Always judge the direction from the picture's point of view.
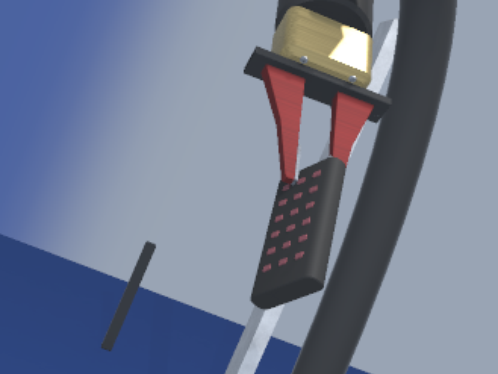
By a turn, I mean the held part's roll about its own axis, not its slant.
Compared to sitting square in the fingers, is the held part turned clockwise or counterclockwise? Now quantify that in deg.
Clockwise, 26°
